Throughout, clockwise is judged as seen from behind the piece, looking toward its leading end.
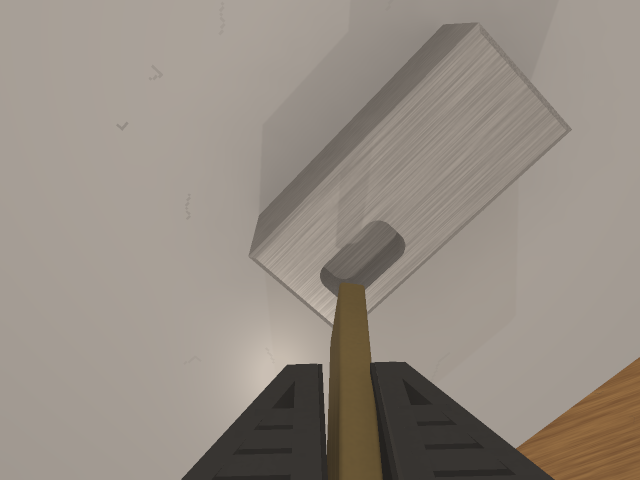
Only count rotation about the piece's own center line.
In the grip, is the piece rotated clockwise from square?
Yes
